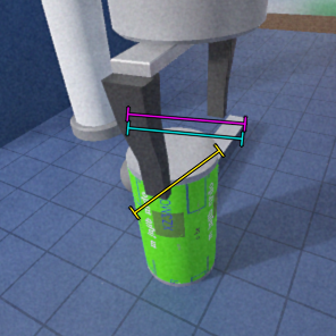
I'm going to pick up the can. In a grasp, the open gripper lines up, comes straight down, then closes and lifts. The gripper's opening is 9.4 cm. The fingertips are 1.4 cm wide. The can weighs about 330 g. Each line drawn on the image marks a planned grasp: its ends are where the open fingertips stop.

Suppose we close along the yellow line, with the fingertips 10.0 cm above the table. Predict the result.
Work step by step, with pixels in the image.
Open fingertips: (134, 213) and (219, 150)
Way in: clear.
The fingers overlap it by 2.2 cm from their tips.
Width at the pads: 6.5 cm
Once gripped, the pads press on it head-on.
Weight: about 330 g
Center of mass: (177, 211), 0.7 cm horizontally from the middle of where it's gripped
The pads can hold that.
Answer: It's held firmly, and lifts cleanly.
